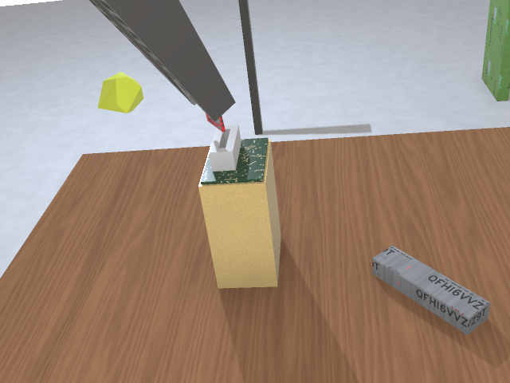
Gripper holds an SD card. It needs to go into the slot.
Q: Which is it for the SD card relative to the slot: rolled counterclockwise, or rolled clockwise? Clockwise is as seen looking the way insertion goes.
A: Counterclockwise

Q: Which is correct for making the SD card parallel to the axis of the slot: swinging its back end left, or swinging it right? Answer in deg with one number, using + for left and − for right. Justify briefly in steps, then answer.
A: Leading end at [216, 126]
10 mm back along its center line: [212, 112]
If it were straight, that would be at [214, 112]
The difference has a component of 1.2 px left
At about 1.57 px/mm, that's 1.2 / 1.57 = 0.8 mm
Its back end leans asin(0.8 / 10) = 5° that way, so its leading end points right
So: -5
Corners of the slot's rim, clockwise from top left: [223, 129], [230, 128], [225, 147], [218, 148]
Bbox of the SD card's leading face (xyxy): [207, 120, 225, 132]
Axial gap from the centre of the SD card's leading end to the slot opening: 8.3 mm
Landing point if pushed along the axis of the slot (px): [218, 137]
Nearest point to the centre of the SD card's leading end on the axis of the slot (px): [222, 126]
